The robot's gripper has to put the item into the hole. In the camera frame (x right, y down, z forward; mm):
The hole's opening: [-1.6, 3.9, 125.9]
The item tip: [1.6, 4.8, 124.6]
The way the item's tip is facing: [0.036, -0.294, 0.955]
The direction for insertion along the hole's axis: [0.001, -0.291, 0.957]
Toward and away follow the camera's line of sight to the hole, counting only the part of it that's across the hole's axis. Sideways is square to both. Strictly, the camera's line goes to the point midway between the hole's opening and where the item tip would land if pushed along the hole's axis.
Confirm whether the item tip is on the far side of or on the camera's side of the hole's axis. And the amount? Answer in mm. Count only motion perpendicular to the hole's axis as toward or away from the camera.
0.4 mm to the far side

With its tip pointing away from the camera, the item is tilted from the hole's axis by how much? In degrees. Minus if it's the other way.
0

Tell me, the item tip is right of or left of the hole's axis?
Right

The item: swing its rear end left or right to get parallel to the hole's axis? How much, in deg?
2 degrees right
